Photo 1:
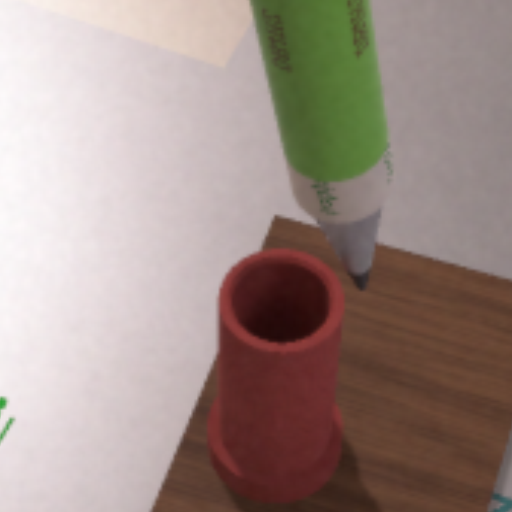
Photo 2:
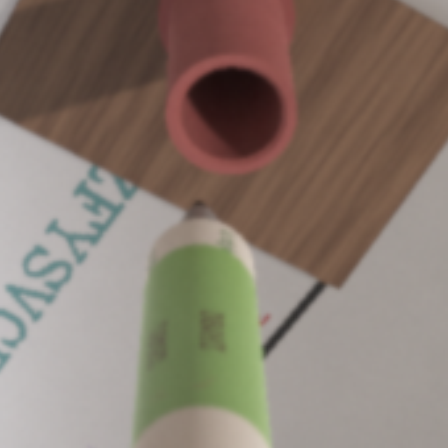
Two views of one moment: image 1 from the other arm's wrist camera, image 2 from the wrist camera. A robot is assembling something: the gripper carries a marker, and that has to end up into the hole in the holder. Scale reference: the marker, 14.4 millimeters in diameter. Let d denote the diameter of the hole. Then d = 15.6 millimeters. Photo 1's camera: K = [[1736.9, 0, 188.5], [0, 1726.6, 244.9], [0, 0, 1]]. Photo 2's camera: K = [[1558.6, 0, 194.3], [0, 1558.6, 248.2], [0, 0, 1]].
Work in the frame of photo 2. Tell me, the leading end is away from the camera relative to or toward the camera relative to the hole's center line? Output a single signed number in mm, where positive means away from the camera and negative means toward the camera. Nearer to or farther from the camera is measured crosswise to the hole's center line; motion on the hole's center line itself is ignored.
11
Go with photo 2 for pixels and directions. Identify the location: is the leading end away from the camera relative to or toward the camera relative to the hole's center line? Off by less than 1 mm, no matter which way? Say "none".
away
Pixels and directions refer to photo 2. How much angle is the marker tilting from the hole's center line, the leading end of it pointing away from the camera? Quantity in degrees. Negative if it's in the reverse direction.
9.5
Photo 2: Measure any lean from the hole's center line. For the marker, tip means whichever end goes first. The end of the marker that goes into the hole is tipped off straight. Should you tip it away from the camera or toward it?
toward
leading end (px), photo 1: (362, 286)
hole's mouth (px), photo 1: (281, 299)
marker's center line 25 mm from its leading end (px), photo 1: (344, 193)
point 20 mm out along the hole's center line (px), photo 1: (285, 224)
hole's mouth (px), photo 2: (231, 115)
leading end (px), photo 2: (199, 204)
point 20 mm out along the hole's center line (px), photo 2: (234, 174)
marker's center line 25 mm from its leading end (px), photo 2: (199, 262)
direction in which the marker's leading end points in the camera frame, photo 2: [0.00, -0.34, 0.94]
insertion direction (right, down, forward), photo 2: [0.00, -0.49, 0.87]
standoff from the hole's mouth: 7 mm
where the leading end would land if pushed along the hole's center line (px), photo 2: (198, 182)
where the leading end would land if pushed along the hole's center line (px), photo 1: (358, 313)
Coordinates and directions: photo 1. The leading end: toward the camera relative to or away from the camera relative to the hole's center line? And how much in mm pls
toward, 1 mm
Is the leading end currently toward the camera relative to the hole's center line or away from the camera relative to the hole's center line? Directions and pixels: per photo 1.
toward
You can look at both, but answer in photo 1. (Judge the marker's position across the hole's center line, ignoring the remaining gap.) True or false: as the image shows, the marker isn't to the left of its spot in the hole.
True
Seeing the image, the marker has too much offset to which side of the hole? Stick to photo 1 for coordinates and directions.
The right
